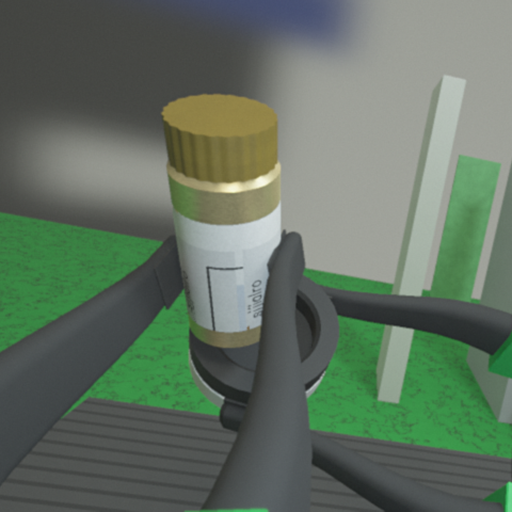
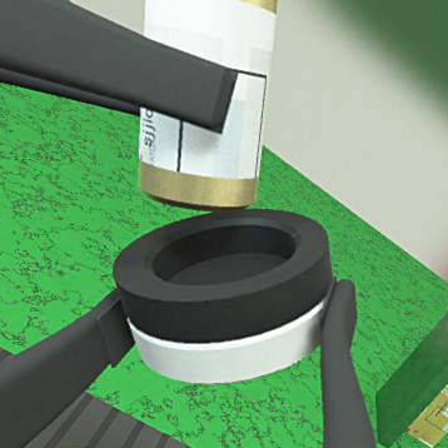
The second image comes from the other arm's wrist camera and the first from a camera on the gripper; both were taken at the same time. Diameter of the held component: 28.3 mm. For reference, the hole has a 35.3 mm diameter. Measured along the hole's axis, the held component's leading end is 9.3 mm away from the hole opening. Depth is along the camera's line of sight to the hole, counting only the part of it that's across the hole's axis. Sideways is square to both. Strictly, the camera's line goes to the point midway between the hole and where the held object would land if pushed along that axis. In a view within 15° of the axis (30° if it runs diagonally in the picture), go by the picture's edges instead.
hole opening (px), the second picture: [224, 247]
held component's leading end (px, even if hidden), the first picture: [235, 319]

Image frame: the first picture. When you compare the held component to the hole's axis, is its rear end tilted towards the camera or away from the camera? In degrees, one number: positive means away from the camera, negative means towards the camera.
15

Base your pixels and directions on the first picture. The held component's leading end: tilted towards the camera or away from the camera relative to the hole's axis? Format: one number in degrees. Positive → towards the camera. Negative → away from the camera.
15
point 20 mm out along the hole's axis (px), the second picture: [207, 170]
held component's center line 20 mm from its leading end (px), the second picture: [204, 120]
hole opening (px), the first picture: [268, 323]
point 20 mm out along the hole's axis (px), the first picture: [275, 294]
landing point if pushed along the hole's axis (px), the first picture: [233, 333]
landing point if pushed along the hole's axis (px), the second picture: [206, 233]
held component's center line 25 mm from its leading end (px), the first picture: [231, 260]

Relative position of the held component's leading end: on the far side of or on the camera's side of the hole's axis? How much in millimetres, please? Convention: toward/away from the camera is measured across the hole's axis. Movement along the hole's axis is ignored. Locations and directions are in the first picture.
5.7 mm to the camera's side

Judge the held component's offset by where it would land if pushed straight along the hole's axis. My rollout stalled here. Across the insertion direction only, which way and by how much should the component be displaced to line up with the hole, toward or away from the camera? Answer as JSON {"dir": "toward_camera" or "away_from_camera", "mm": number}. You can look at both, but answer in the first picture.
{"dir": "away_from_camera", "mm": 5.7}
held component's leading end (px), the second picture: [198, 200]

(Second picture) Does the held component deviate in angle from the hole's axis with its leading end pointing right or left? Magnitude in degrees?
16° left

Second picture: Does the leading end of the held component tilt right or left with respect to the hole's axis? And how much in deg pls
16° left
